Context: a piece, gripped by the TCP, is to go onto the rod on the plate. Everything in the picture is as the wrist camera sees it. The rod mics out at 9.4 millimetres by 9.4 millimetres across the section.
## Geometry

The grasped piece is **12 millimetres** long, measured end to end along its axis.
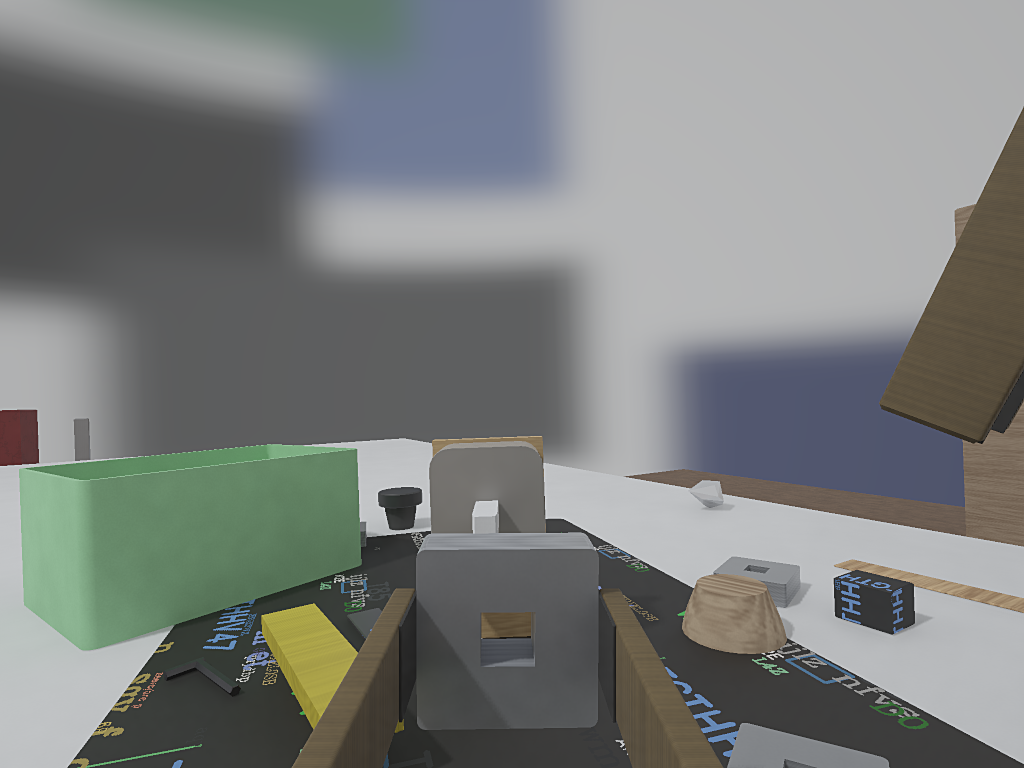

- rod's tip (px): (485, 526)
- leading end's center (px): (506, 614)
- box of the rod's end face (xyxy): [474, 516, 495, 537]
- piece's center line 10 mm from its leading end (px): (507, 634)
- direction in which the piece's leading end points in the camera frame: [-0.02, -0.03, 1.00]
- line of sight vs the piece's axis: 23°
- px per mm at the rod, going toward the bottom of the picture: 2.7
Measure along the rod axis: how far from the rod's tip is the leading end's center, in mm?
Unclear from nearly end-on: about 77 to 100 mm. A side view would settle it.
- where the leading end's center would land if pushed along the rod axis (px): (506, 526)
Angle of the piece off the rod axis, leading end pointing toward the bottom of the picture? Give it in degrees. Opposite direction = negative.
-2
